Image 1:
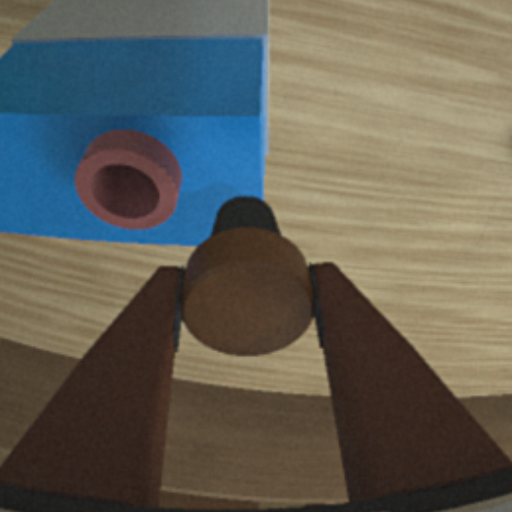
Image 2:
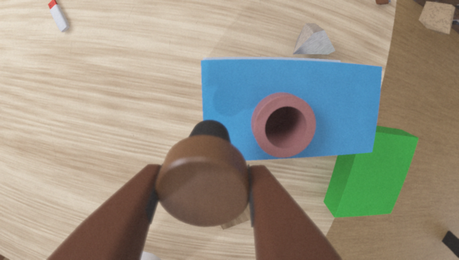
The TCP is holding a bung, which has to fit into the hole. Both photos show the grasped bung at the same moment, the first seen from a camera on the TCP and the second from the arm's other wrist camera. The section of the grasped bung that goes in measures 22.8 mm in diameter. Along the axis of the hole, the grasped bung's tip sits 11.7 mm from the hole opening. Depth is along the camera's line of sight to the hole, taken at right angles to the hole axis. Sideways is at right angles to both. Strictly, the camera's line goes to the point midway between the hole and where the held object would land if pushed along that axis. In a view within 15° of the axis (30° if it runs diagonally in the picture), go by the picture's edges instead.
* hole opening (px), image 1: x=124, y=192
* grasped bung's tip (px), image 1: x=245, y=220
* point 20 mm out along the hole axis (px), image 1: x=109, y=234
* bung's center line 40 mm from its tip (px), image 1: x=247, y=309
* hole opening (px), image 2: x=286, y=127
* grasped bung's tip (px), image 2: x=210, y=136
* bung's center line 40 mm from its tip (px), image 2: x=202, y=194
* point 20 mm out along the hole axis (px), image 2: x=298, y=140
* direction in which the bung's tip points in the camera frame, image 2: [0.00, -0.46, 0.89]
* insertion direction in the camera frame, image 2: [-0.06, -0.29, 0.96]
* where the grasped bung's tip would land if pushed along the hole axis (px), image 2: x=210, y=129
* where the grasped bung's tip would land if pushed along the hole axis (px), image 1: x=247, y=195

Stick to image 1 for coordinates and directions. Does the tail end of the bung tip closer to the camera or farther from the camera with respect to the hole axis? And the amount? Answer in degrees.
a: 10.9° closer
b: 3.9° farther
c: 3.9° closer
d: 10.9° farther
a

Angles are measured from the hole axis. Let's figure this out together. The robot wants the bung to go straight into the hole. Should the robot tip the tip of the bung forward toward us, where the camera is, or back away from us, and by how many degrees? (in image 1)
Forward toward us, 10.9 degrees.

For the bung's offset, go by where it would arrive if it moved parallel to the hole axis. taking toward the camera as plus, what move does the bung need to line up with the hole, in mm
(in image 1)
-10 mm

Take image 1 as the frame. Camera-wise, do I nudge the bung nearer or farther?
farther

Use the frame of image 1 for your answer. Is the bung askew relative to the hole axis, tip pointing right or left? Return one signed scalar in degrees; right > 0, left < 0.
-0.8
